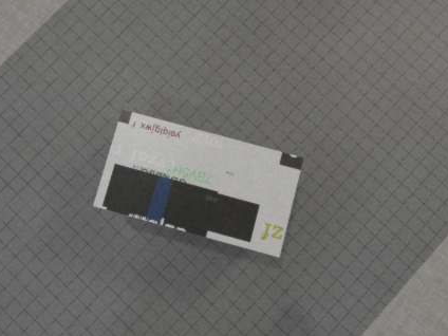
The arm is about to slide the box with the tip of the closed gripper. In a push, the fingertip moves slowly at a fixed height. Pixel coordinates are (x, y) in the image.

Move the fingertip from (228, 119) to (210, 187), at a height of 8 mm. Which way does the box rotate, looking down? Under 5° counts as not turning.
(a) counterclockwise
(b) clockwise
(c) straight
b
